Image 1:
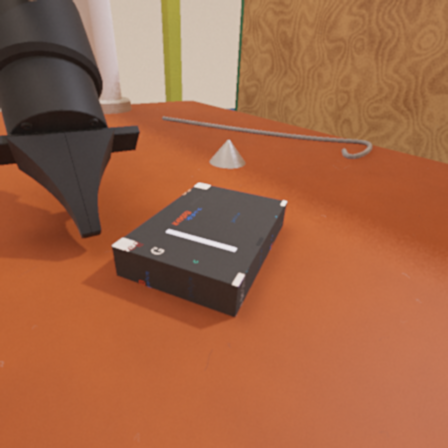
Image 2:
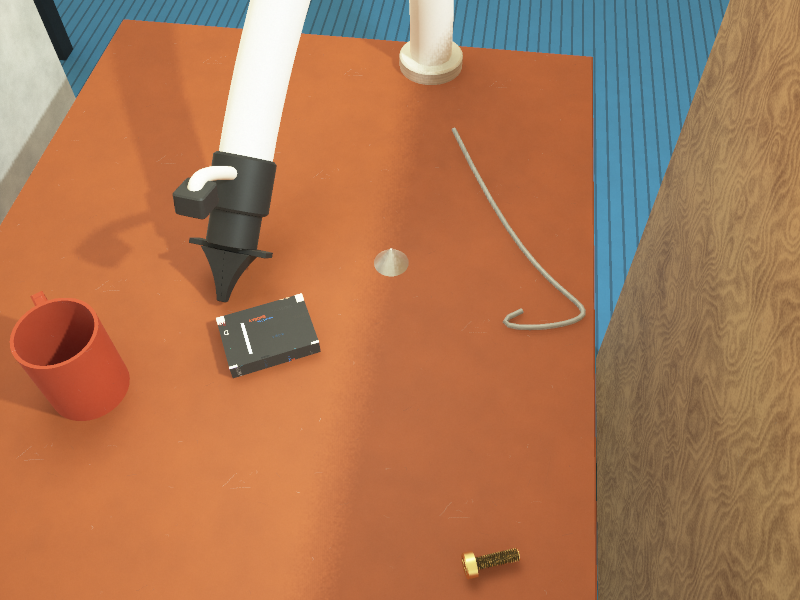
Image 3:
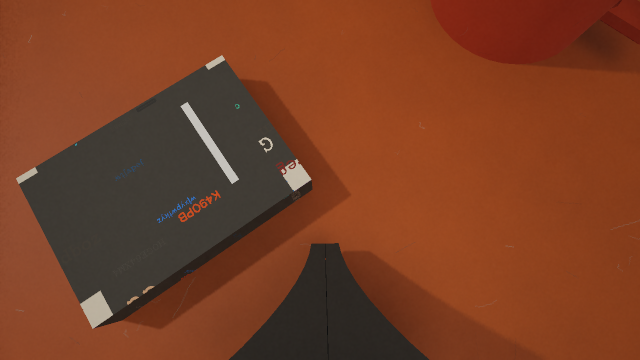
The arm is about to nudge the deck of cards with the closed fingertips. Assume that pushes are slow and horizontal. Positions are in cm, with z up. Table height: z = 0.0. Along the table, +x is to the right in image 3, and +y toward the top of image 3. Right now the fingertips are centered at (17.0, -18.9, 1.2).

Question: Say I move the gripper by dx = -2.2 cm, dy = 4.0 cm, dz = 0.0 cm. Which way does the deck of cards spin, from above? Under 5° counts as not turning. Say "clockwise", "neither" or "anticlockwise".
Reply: anticlockwise

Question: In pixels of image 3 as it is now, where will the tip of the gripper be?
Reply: (272, 153)

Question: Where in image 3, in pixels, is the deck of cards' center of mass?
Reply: (173, 184)

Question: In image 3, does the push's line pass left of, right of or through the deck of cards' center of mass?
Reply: Right of it
